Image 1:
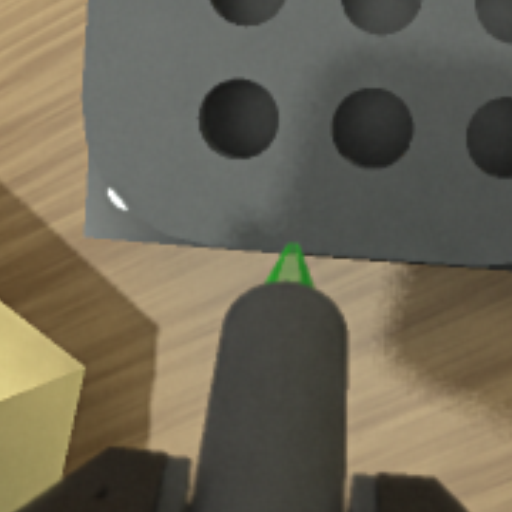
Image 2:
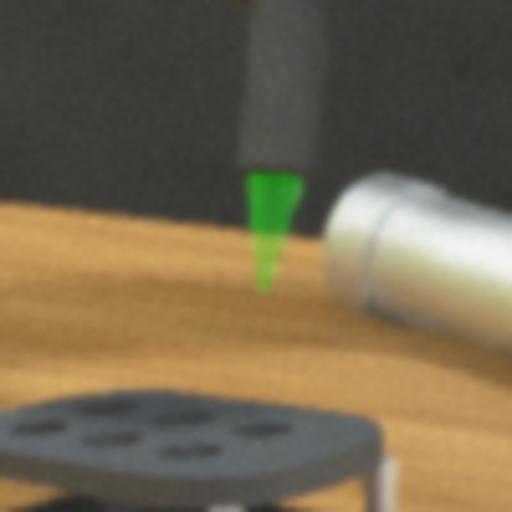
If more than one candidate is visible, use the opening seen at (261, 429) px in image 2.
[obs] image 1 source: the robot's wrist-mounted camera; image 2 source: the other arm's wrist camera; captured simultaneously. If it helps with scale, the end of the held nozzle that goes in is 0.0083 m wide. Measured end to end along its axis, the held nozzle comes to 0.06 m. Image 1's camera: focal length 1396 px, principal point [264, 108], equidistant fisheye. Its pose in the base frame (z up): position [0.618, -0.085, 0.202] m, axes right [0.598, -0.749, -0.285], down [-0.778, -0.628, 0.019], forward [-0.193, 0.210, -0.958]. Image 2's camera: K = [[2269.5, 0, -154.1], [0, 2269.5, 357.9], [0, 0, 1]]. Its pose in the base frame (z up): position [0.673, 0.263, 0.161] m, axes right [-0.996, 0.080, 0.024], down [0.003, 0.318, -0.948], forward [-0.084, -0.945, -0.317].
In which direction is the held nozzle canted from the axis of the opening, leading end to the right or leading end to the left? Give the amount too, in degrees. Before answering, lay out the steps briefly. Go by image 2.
Leading end at [263, 291]
30 mm back along its center line: [283, 100]
If it were straight, that would be at [252, 96]
The difference has a component of 31.2 px to the right
At about 6.63 px/mm, that's 31.2 / 6.63 = 4.7 mm
Its tail end leans asin(4.7 / 30) = 9° that way, so its leading end points to the left
Final answer: Left, 9°

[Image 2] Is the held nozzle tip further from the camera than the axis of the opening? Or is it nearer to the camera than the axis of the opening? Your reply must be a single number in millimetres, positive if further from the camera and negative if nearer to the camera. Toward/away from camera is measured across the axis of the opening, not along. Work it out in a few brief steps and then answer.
Leading end at [263, 291], opening at [261, 429]
Gap along the axis ≈ 18.4 mm
Pushed straight in, it lands at [270, 407]
Its miss has a component of 21.8 px further from the camera
Scale that way ≈ 1.44 px/mm
Offset = 21.8 / 1.44 = 15.1 mm
Final answer: 15.1

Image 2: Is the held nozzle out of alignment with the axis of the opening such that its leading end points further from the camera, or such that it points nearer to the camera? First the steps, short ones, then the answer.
If it were straight, the held nozzle would be seen about 80° from end-on
It's seen about 97° from end-on
Its tail end leans 97 - 80 = 17° further from the camera, so its leading end points nearer to the camera
Final answer: Nearer

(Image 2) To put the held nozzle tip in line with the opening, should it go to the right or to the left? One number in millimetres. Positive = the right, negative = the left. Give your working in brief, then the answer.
Leading end at [263, 291], opening at [261, 429]
Gap along the axis ≈ 18.4 mm
Pushed straight in, it lands at [270, 407]
Its miss has a component of 10.0 px to the right
Scale that way ≈ 6.66 px/mm
Offset = 10.0 / 6.66 = 1.5 mm
Final answer: -1.5
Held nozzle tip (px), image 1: [292, 249]
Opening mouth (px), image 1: [238, 119]
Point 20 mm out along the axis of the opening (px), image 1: [214, 126]
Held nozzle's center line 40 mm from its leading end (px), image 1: [271, 468]
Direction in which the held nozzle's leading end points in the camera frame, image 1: [0.06, -0.34, 0.94]
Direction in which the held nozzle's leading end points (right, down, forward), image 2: [-0.11, 0.99, -0.07]
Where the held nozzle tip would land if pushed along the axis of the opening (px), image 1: [306, 229]

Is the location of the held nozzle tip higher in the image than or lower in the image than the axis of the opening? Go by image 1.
Lower
